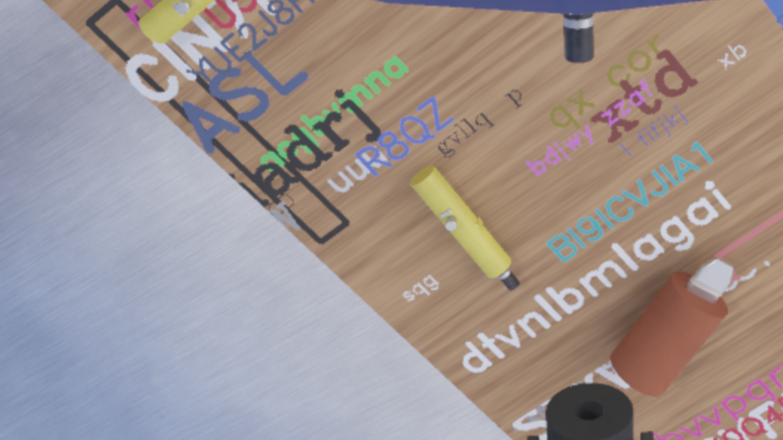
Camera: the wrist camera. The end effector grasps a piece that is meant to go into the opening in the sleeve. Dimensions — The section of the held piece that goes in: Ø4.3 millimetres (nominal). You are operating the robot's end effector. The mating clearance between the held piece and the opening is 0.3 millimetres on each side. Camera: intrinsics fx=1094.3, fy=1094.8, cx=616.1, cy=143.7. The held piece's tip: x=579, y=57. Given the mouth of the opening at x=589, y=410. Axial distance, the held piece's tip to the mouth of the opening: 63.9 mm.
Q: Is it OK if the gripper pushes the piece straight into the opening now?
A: Yes. It's lined up and straight, so slide it straight in.
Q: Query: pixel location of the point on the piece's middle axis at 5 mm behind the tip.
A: x=578, y=24
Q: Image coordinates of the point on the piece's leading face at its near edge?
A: x=579, y=63
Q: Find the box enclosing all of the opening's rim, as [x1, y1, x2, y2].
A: [574, 401, 603, 420]
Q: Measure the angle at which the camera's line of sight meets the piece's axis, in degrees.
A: 68 degrees
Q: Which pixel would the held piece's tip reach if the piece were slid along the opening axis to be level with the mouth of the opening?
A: x=589, y=410
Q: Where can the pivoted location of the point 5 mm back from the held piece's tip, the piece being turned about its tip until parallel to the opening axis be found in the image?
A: x=578, y=24
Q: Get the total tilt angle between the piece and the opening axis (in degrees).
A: 0 degrees
